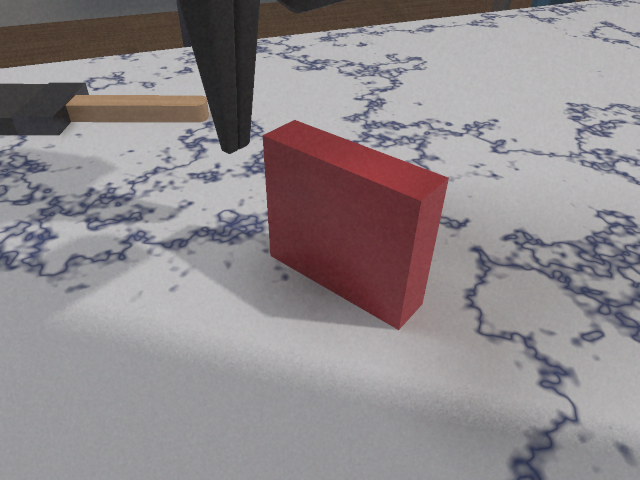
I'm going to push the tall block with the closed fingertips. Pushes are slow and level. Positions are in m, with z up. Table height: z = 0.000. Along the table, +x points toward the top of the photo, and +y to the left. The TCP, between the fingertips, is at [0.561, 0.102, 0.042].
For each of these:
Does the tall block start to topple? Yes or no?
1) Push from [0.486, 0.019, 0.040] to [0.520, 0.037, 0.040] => No
